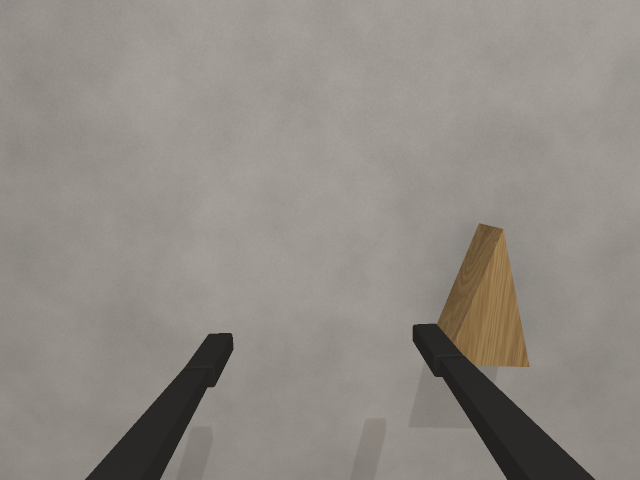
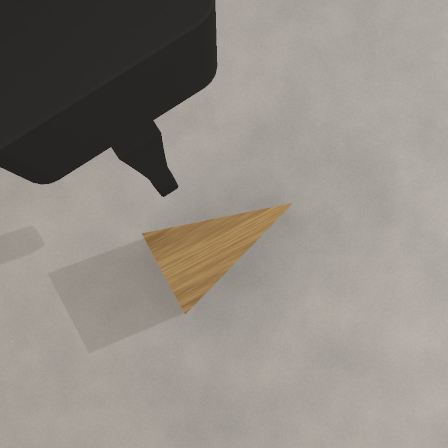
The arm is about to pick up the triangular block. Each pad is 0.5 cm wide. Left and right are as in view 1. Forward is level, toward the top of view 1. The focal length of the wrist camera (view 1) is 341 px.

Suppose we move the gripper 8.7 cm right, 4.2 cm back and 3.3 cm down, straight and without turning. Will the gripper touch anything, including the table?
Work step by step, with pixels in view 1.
Path of the gripper's tip: [322, 337] to [481, 383]
Height above the table: 3.1 cm to -0.2 cm
After 2.7 cm, a finger hits the triangular block at [459, 355].
Answer: Yes.

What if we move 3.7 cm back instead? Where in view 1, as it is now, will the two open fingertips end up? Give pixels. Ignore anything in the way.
[236, 420] and [407, 412]

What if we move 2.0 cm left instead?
[185, 341] and [365, 333]
